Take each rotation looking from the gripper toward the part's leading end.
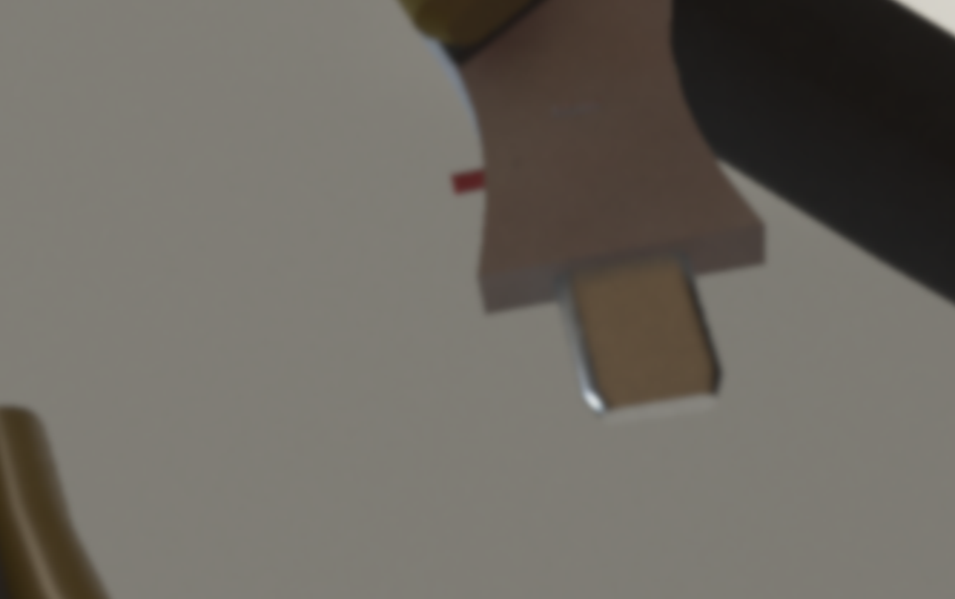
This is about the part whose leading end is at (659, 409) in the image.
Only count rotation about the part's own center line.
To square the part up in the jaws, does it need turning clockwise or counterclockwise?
Clockwise
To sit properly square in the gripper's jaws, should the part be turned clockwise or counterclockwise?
Clockwise
